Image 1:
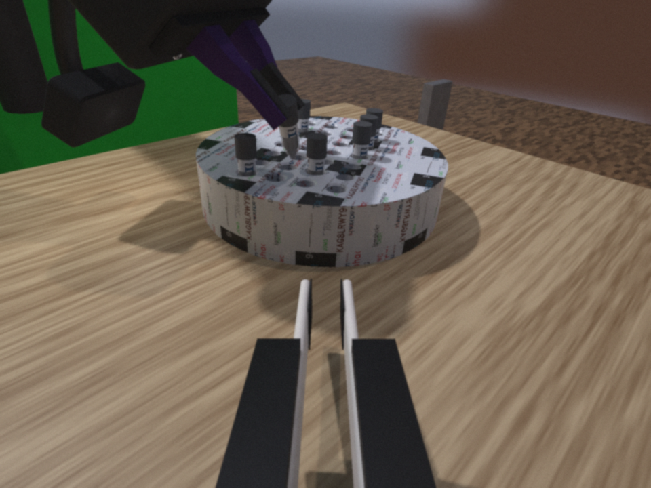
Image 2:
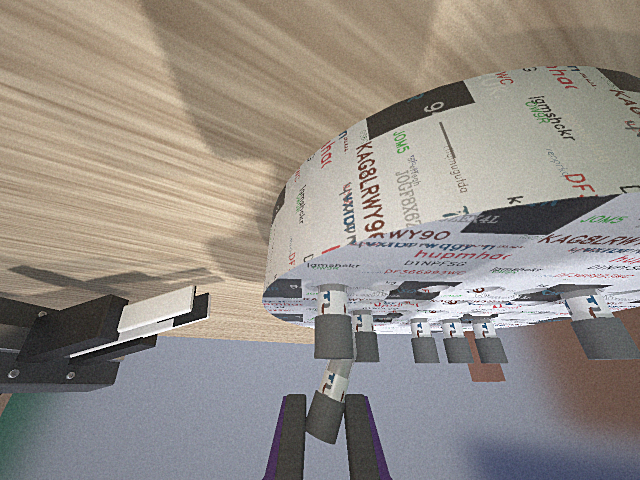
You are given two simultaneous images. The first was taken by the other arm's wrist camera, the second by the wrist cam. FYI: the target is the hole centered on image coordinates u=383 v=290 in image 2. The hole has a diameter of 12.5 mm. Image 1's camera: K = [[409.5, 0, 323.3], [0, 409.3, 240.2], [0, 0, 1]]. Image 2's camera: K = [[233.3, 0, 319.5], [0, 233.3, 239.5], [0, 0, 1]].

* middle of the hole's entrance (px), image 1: [260, 161]
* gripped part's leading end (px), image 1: [293, 158]
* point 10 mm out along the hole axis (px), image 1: [260, 147]
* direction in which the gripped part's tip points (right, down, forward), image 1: [0.05, 0.61, 0.79]
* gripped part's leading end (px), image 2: [351, 327]
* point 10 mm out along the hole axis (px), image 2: [387, 316]
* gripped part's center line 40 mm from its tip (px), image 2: [322, 424]
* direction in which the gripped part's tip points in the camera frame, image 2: [0.36, -0.81, 0.46]
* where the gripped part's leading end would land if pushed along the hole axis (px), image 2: [350, 306]
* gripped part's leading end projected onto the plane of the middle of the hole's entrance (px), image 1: [293, 172]
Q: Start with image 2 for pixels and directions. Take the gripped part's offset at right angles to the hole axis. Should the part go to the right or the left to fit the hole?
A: It should go to the right.
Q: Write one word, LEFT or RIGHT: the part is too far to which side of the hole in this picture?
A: LEFT
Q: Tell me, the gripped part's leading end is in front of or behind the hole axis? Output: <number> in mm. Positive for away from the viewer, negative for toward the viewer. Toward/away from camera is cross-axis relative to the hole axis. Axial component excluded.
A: 25
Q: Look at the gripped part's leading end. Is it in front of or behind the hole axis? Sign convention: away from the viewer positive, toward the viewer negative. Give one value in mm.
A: 25
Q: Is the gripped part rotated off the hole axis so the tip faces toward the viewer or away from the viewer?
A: away
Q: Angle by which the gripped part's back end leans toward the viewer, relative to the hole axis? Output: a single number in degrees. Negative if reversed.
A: 5
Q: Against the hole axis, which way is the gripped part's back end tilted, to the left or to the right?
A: left
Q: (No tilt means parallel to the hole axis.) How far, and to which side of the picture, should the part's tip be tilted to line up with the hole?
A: 21° to the left
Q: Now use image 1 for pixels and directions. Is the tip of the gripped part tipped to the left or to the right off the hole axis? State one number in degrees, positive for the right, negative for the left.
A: 8
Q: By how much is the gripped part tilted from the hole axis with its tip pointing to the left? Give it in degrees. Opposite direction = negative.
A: -8
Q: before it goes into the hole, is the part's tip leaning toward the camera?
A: no
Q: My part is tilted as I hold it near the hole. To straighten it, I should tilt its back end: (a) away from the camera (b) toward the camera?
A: a
